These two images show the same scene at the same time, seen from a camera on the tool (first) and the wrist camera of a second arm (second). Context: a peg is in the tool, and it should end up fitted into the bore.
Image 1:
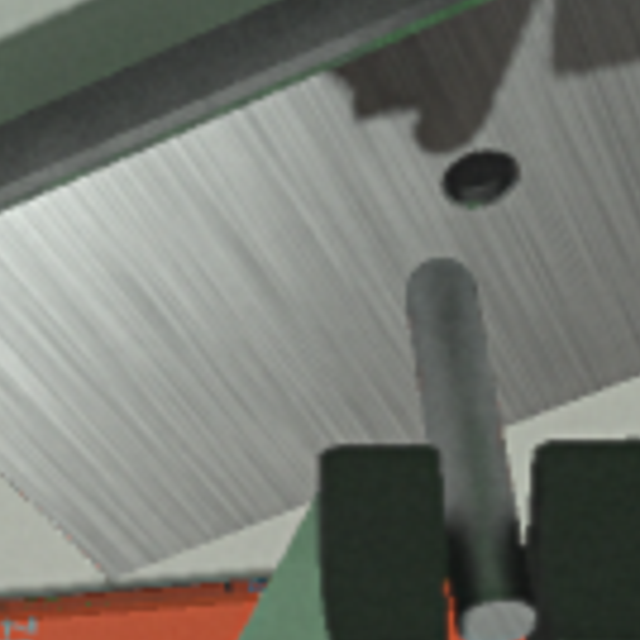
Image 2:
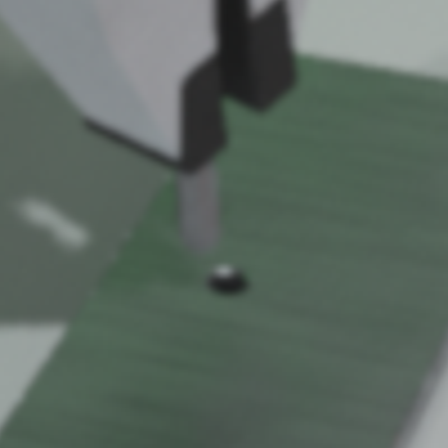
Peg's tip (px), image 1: [436, 267]
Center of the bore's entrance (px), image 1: [480, 179]
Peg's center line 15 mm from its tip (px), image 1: [466, 447]
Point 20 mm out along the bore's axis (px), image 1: [548, 405]
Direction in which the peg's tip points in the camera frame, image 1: [-0.10, -0.82, 0.56]
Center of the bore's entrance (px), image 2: [228, 281]
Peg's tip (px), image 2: [201, 248]
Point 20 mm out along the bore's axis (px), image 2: [225, 139]
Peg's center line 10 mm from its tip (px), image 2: [195, 179]
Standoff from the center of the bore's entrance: 7 mm
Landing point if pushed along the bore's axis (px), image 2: [202, 299]
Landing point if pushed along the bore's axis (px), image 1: [415, 188]
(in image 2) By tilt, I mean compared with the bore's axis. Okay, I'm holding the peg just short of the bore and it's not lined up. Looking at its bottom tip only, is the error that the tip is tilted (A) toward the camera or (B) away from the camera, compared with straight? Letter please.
B
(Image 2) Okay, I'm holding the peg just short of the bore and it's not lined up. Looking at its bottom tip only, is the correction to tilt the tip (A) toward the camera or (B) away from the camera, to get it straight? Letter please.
A
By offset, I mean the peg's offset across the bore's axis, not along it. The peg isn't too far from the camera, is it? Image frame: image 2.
No, it isn't.
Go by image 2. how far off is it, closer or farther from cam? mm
closer, 3 mm
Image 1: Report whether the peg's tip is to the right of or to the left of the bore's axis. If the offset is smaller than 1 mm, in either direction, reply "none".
Left
